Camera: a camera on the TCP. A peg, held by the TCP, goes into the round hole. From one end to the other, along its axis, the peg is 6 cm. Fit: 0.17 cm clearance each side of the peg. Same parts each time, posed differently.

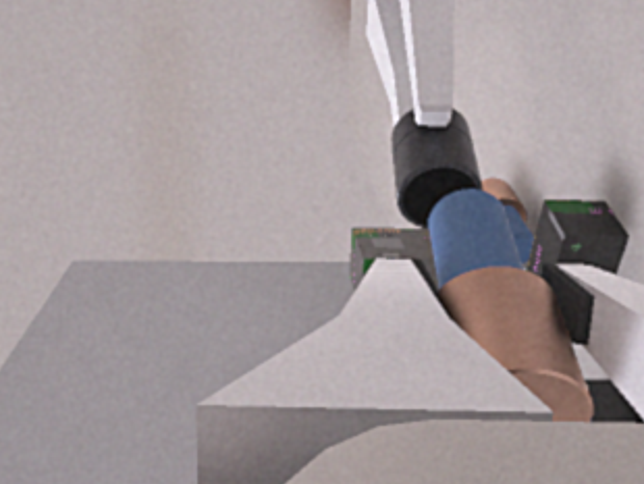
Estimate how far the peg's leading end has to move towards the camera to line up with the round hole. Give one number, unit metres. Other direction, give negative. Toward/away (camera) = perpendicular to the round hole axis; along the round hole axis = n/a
-0.0176
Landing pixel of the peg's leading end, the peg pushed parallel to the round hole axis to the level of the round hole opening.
(451, 143)

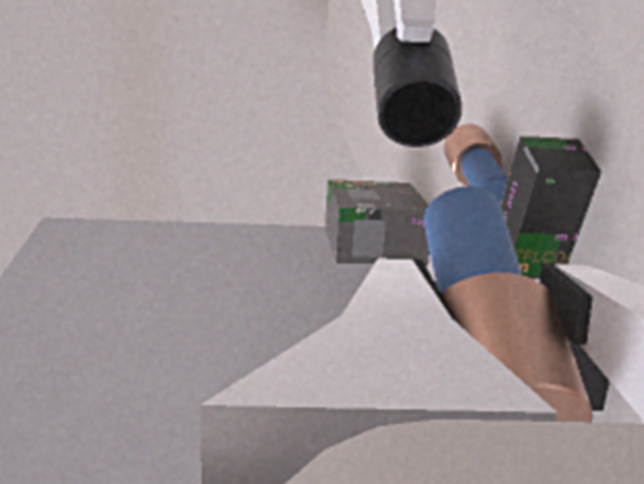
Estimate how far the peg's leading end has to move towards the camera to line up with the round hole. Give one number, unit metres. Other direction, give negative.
-0.0056
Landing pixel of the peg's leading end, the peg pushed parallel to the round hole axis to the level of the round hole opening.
(438, 92)

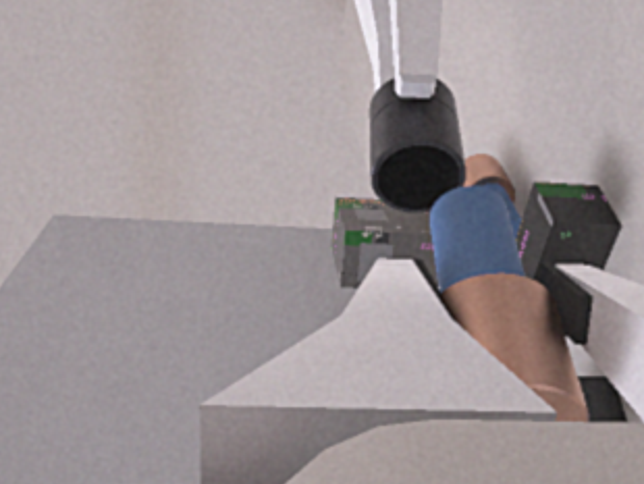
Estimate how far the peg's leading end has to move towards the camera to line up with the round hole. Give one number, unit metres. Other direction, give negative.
-0.0034
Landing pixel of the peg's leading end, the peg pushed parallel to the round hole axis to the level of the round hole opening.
(459, 162)
